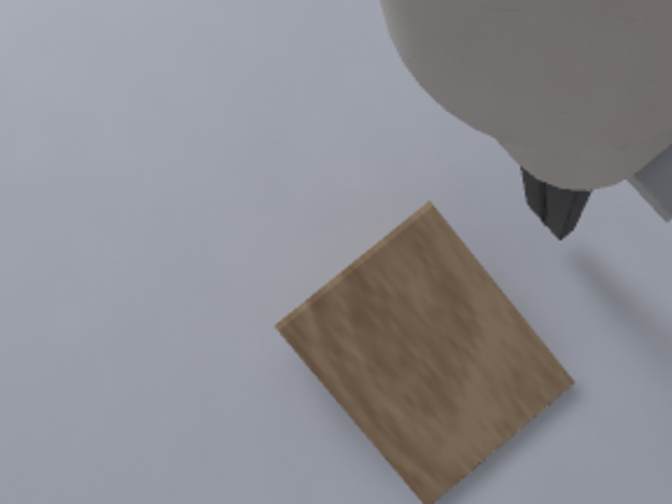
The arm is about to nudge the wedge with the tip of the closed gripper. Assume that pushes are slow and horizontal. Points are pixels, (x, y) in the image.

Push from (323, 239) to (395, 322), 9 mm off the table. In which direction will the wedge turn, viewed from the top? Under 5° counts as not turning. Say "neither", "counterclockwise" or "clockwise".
neither
